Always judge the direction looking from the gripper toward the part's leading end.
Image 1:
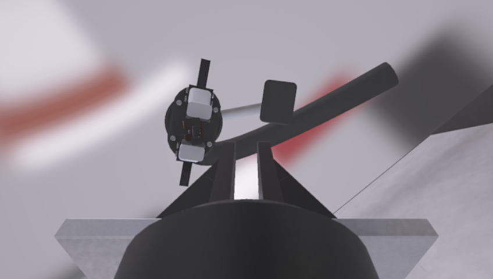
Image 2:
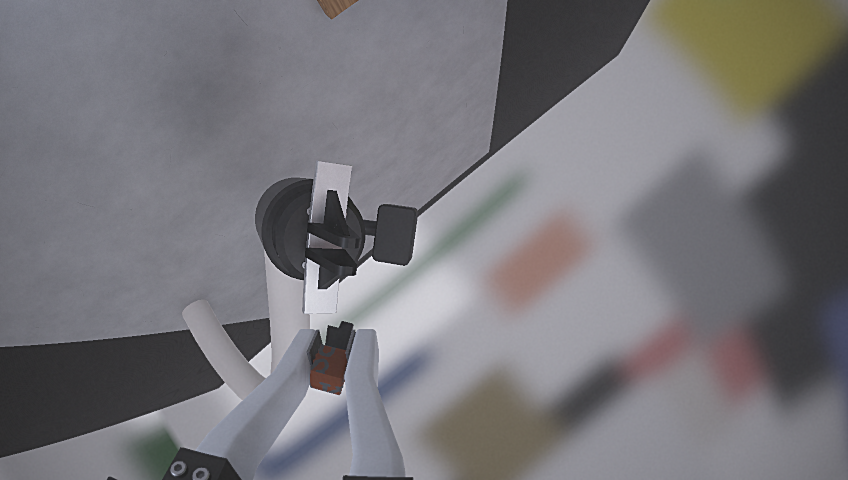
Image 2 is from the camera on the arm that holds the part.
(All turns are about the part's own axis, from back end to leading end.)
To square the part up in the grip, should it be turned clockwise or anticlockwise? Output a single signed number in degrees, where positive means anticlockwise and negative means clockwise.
15
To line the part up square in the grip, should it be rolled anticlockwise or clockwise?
anticlockwise
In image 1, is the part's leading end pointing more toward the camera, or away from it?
toward
